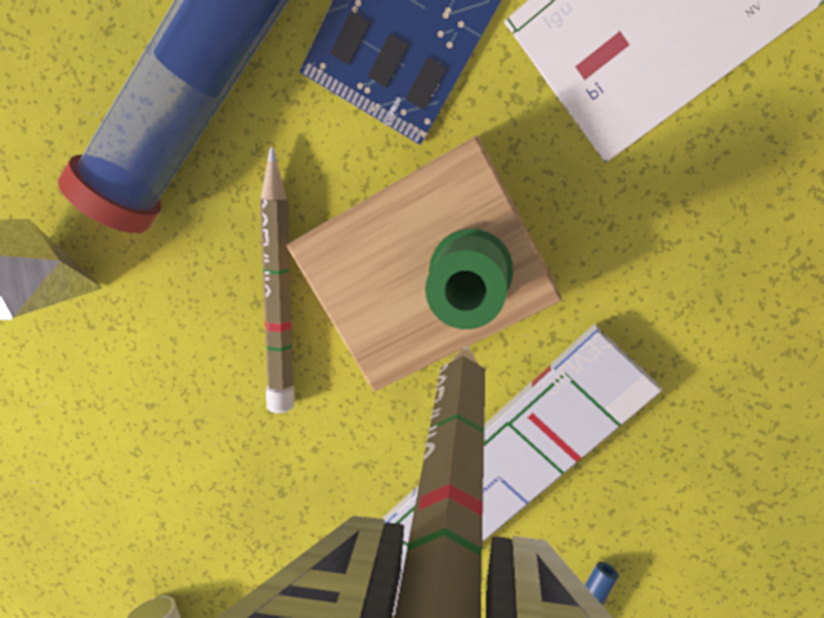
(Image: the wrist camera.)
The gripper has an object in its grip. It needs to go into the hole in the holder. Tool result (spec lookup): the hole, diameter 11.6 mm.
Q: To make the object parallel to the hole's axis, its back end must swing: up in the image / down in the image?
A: Up
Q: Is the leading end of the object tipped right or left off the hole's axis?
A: Left
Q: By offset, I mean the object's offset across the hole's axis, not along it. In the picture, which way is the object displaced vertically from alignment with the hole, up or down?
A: Down
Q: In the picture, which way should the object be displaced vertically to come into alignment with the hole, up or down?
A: Up
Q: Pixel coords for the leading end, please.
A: (466, 348)
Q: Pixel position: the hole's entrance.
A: (465, 290)
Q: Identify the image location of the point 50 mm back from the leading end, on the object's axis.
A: (453, 473)
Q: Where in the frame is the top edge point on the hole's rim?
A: (465, 270)
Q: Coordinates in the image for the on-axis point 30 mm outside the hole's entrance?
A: (457, 321)
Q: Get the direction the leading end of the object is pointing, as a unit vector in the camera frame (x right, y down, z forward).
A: [0.12, -0.31, 0.94]
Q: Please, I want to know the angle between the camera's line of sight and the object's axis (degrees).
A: 21°
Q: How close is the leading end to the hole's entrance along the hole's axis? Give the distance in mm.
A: Unclear from nearly end-on: about 26 to 44 mm. A side view would settle it.
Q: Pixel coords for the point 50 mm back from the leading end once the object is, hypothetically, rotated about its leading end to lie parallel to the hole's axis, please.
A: (444, 460)
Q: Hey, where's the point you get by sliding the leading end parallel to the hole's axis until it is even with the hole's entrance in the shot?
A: (474, 305)
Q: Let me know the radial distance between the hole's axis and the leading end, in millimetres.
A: 4.7 mm
